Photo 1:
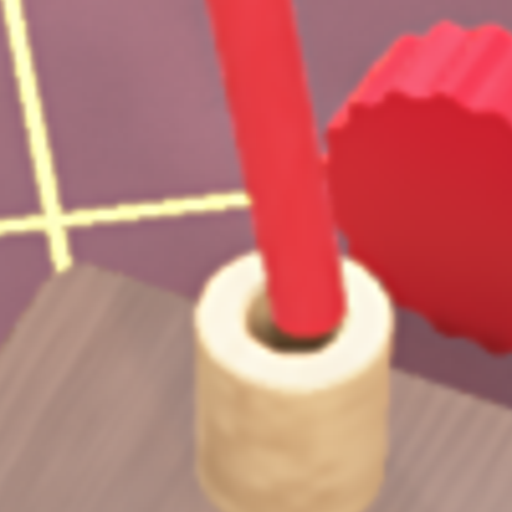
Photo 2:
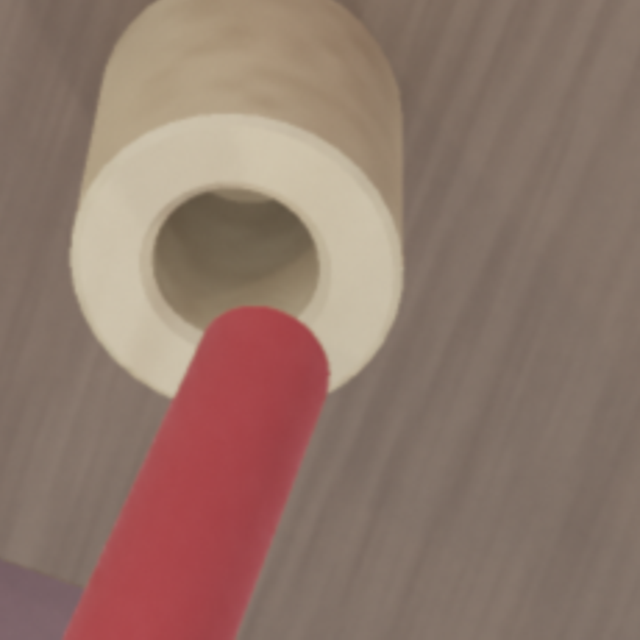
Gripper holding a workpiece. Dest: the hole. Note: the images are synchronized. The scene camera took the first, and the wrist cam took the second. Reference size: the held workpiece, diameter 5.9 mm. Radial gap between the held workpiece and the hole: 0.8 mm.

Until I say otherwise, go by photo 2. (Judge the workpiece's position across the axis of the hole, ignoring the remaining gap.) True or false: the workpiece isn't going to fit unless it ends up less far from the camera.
True
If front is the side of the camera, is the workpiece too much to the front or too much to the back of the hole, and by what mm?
Too much to the back, 2.6 mm.
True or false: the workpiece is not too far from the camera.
False
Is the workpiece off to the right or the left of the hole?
It's off to the right.
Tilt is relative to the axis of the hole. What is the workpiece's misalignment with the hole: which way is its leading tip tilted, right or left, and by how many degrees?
Right, 9 degrees
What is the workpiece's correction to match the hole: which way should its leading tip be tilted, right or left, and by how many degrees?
Left, 9 degrees
